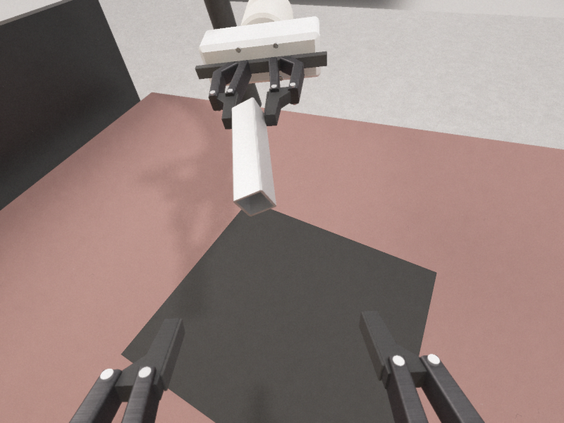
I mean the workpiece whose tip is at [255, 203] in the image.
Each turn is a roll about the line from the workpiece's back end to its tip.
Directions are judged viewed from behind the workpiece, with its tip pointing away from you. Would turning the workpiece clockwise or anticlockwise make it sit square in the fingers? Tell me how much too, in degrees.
anticlockwise, 18.1°

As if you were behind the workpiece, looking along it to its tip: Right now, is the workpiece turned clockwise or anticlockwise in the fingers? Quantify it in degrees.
clockwise, 18.1°

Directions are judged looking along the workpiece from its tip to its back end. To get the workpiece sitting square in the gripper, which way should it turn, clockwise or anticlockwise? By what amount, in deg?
clockwise, 18.1°
